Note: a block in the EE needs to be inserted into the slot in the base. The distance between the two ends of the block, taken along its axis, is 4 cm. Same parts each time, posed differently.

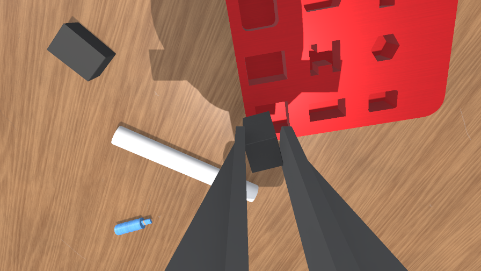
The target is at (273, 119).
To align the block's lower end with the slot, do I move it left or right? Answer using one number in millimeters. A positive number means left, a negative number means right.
-10
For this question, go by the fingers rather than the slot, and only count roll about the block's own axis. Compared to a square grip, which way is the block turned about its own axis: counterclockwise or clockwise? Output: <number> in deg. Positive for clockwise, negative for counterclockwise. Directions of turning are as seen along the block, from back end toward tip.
-16
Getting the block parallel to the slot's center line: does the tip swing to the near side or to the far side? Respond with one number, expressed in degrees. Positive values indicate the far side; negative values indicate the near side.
0
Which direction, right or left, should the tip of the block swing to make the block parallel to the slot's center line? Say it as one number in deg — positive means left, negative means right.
0

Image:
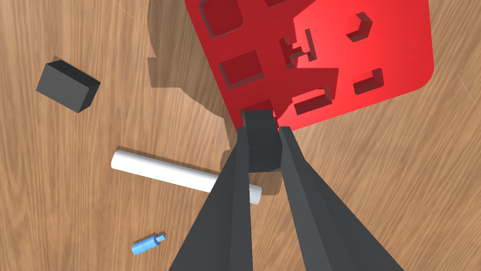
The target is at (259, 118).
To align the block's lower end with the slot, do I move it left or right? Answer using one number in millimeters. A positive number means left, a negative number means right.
-2
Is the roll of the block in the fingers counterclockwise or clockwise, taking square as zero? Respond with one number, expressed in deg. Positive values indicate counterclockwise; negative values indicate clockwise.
0
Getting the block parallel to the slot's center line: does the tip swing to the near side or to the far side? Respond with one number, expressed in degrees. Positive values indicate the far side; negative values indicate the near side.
11
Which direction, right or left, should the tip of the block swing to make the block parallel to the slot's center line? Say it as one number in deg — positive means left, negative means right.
-2
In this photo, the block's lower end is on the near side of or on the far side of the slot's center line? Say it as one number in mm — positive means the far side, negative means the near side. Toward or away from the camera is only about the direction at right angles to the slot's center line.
-1

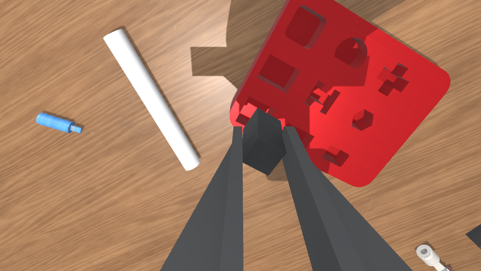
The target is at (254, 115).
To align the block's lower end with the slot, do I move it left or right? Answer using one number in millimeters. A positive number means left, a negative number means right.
4
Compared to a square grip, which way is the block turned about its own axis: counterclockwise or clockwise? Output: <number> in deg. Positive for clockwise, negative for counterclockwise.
30
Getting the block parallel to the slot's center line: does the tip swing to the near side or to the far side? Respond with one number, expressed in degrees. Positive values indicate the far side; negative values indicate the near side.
4
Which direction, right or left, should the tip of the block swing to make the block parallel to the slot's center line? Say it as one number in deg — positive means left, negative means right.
3
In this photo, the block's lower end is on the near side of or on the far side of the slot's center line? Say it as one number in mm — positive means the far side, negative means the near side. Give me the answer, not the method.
-2

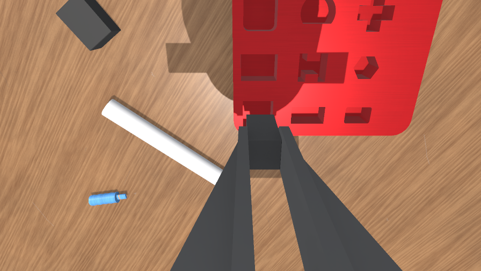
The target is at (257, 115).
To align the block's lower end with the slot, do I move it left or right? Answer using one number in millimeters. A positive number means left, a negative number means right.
0
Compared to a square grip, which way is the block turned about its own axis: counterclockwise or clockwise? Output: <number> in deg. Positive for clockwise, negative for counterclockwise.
0
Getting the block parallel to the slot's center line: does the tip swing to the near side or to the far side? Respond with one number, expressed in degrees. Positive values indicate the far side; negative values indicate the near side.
0
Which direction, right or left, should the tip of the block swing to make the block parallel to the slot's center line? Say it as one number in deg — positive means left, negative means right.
0
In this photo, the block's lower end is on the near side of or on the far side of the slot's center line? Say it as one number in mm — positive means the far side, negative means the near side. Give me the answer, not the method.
0

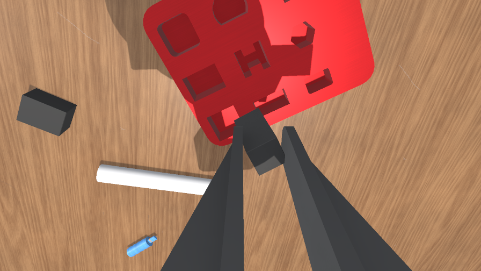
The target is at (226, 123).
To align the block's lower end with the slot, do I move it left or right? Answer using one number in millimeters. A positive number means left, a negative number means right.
17
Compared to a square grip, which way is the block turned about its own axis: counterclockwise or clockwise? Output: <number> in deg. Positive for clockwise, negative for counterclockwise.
-25
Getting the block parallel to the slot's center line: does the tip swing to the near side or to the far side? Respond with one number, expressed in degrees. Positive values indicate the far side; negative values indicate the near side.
4
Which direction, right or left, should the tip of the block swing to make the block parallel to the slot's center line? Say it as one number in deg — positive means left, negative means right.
-6
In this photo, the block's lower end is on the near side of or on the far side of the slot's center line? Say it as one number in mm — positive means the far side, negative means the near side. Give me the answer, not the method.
-7
